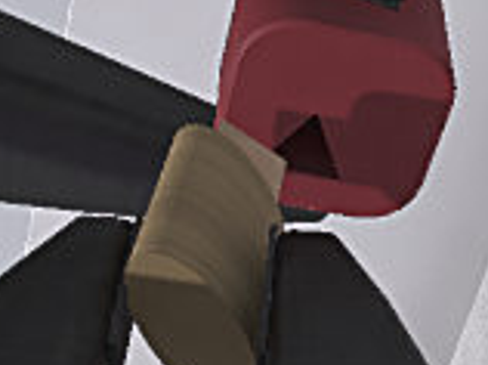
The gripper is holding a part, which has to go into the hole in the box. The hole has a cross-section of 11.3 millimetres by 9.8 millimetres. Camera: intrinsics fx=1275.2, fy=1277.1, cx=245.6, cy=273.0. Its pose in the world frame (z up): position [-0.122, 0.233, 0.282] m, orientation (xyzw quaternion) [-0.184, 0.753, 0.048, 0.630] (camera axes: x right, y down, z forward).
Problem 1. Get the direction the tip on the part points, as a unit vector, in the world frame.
[0.90, -0.39, -0.20]
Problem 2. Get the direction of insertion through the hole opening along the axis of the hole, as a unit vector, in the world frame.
[0.92, -0.40, -0.08]
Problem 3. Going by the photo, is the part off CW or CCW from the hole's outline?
It's off 38.0° CCW.
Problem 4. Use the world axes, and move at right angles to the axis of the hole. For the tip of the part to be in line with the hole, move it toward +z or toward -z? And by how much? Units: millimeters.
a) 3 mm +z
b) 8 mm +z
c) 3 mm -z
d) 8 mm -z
d
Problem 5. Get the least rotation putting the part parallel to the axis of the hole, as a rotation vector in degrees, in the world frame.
[-3, -7, 0]
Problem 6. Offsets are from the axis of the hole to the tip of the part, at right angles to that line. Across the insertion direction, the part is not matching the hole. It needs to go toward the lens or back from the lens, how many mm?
Back from the lens, 3 mm.
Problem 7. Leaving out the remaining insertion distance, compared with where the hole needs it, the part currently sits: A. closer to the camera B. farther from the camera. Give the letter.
A
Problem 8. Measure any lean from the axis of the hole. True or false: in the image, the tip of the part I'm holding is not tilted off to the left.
True
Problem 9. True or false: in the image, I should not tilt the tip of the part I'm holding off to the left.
False
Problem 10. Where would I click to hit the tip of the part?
(242, 153)
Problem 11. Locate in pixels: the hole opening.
(304, 152)
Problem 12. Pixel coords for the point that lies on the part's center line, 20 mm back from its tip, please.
(214, 253)
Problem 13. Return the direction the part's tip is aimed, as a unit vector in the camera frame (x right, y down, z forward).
[0.15, -0.63, 0.76]
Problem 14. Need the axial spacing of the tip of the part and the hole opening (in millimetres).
4
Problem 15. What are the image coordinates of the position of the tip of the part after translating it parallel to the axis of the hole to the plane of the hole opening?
(243, 133)
